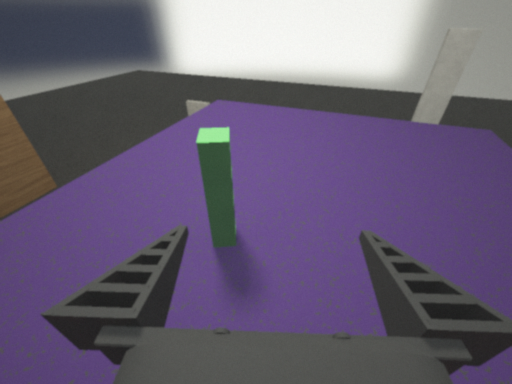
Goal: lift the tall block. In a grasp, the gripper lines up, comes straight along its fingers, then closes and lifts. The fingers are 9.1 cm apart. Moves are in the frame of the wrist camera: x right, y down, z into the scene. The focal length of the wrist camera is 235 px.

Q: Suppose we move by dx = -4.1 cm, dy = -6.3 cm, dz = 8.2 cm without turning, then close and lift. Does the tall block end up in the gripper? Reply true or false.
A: true

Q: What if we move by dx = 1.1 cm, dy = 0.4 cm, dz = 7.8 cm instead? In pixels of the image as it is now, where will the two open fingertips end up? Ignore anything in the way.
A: [227, 219] and [333, 222]

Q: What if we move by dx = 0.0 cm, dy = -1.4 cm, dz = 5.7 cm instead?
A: [209, 200] and [327, 203]
